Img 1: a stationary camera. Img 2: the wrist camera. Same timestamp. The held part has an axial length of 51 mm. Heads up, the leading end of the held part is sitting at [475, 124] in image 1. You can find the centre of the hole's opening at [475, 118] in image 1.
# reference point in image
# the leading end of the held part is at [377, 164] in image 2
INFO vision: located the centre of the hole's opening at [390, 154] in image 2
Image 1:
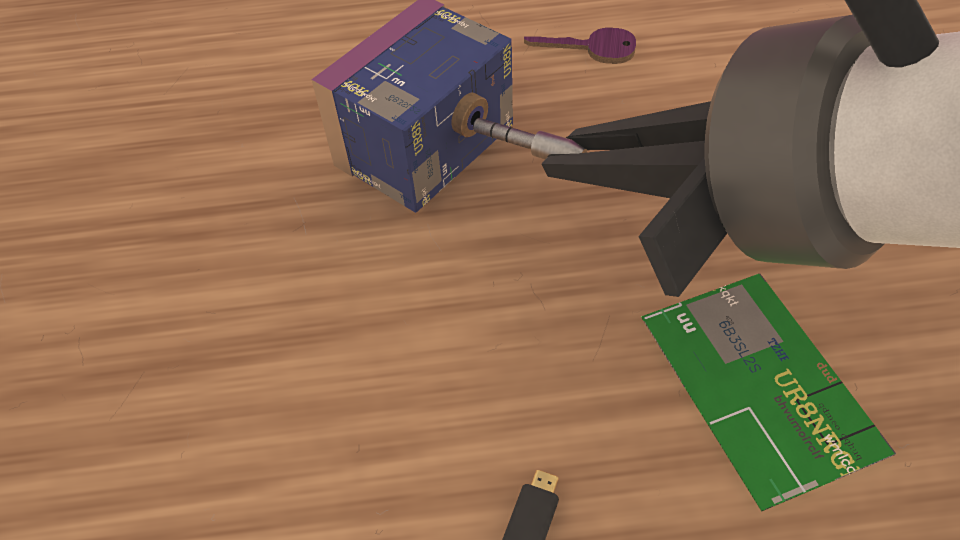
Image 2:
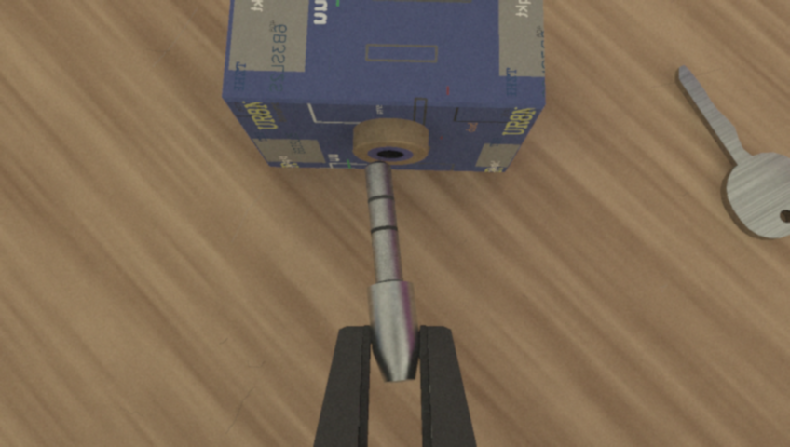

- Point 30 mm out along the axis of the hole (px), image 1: [531, 147]
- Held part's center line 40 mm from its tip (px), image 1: [559, 150]
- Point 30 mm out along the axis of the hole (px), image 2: [386, 278]
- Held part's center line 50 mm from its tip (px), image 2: [399, 377]
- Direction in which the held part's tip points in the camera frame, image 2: [-0.10, -0.95, 0.30]
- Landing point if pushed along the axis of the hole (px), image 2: [377, 153]
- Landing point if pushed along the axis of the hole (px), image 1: [470, 121]
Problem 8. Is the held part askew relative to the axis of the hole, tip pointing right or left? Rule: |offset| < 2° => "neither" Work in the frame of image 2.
Left
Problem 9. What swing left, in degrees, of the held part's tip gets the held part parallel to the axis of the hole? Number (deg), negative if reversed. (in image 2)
-7
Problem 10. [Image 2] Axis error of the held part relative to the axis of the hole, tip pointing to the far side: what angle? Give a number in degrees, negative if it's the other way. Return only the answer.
+6
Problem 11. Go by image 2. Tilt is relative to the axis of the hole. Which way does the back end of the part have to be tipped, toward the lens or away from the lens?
Away from the lens
